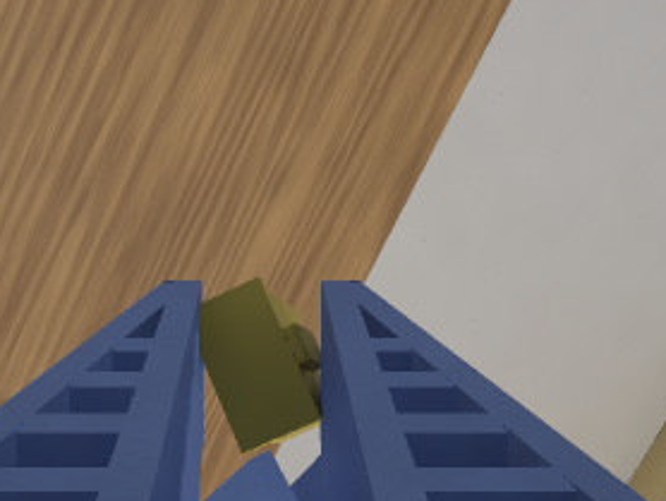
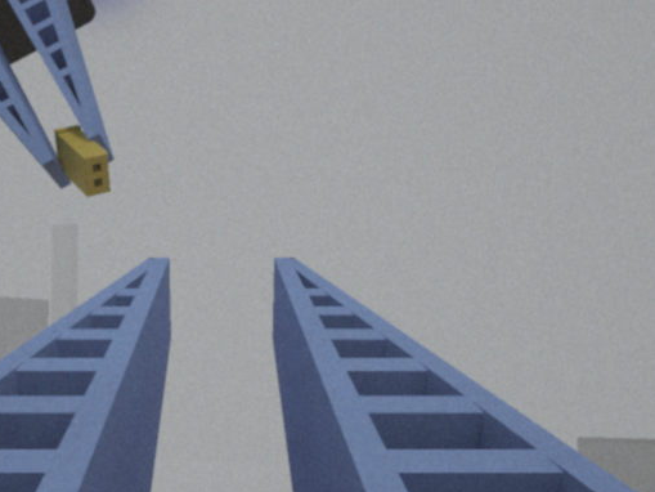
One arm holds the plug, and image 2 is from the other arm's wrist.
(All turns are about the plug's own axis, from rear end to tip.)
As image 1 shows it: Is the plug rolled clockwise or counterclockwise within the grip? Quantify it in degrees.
counterclockwise, 24°
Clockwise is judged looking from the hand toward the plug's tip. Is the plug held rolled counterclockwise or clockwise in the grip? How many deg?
counterclockwise, 24°
